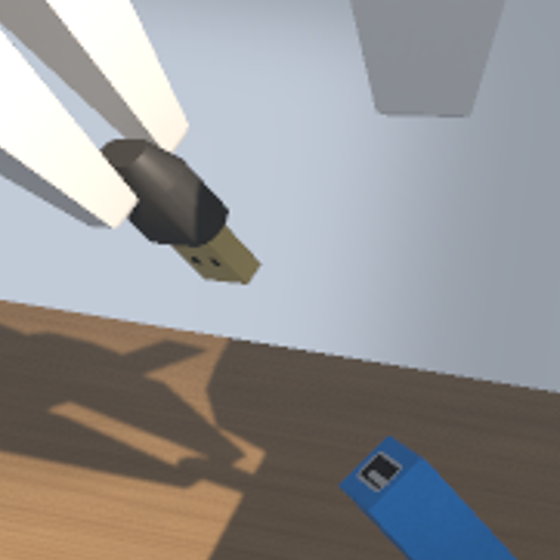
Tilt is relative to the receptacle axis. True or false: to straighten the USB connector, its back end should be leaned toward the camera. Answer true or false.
false
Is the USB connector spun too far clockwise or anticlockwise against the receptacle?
anticlockwise
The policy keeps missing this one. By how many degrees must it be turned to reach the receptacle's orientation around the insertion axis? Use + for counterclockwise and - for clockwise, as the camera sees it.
-20°
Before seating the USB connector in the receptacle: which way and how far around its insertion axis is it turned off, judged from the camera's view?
counterclockwise 20°
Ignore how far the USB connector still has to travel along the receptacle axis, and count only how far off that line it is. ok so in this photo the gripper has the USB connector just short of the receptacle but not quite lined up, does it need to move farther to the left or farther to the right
farther to the left
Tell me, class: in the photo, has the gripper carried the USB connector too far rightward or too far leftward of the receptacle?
It has carried it too far rightward.
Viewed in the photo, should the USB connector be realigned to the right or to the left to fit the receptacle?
Left
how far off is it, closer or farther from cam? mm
farther, 3 mm
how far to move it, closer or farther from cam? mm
closer, 3 mm
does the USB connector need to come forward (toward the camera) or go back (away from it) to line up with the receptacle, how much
forward, 3 mm
